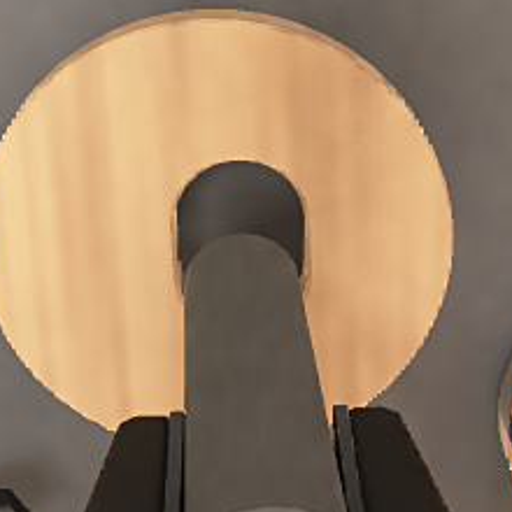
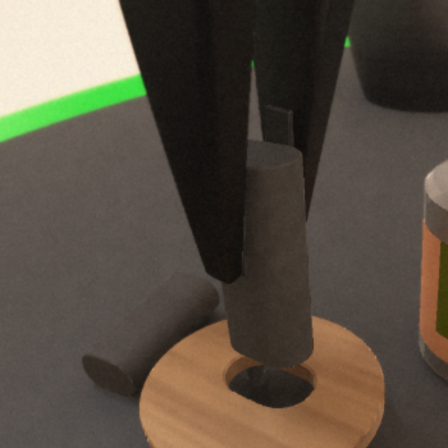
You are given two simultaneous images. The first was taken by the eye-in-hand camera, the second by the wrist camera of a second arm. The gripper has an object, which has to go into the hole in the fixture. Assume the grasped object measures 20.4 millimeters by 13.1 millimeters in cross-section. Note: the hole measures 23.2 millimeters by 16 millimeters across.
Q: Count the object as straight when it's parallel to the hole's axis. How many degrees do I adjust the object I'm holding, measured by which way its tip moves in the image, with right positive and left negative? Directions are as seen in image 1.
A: 2°
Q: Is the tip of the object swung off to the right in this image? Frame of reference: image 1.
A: No.
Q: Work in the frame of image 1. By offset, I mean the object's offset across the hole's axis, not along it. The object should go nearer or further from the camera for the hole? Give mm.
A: Nearer, 2 mm.
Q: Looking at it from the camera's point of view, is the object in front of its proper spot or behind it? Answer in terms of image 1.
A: behind
